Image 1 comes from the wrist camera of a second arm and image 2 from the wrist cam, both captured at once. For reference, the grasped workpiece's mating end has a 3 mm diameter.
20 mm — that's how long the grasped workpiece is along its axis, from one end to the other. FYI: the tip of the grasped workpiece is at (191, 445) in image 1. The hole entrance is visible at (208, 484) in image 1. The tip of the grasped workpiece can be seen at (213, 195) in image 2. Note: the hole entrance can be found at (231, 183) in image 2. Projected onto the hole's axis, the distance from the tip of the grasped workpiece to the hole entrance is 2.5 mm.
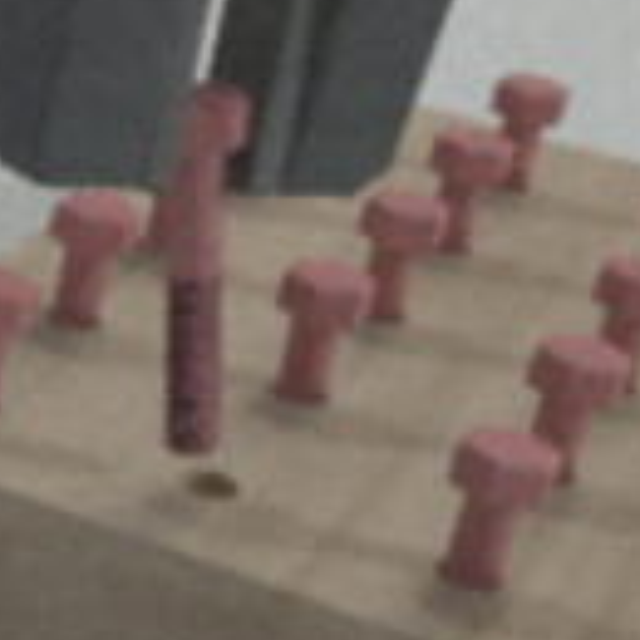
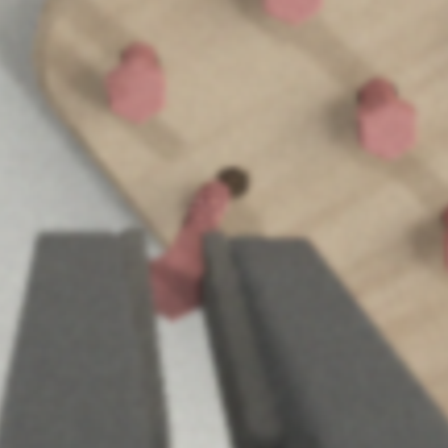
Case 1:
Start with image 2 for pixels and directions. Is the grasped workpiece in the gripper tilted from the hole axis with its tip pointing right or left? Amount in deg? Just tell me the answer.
10° right

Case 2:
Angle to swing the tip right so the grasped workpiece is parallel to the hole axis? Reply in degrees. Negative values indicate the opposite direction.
-10

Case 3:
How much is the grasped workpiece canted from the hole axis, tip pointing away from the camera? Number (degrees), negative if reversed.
+6

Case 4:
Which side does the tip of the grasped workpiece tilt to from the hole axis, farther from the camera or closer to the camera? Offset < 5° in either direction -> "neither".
Farther
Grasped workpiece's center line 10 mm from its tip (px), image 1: (194, 273)
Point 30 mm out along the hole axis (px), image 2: (242, 379)
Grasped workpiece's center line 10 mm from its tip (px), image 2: (192, 241)
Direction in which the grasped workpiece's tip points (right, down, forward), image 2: [0.23, -0.35, 0.91]
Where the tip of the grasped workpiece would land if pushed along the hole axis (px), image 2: (212, 182)
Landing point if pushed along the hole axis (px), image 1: (181, 487)

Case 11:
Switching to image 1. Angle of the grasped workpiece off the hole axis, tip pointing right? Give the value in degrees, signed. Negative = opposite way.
+11

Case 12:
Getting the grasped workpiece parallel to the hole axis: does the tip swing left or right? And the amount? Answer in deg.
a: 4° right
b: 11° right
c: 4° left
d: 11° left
d

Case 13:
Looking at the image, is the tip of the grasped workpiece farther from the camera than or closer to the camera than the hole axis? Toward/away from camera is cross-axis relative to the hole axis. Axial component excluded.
Closer
